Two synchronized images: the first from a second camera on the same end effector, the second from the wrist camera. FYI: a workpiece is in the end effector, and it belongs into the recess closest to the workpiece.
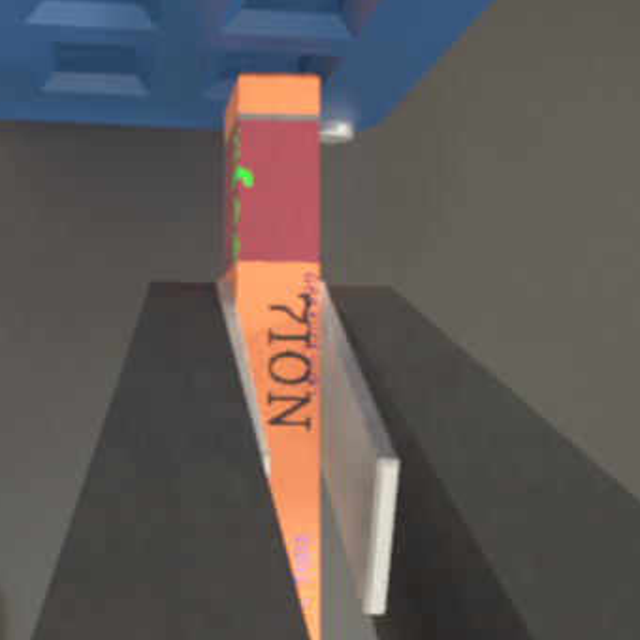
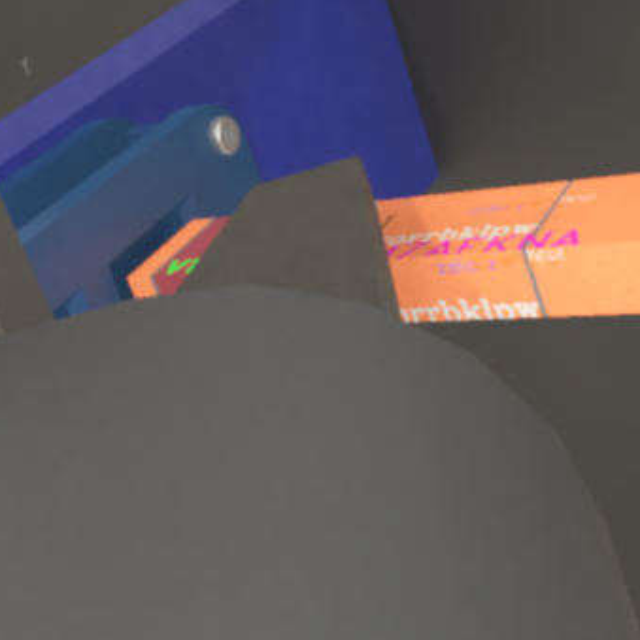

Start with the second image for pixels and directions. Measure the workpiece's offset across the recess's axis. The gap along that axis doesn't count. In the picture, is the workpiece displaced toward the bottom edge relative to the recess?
Yes
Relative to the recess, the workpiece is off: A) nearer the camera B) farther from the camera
A
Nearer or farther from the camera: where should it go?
farther
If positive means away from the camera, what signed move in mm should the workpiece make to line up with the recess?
+2.0 mm
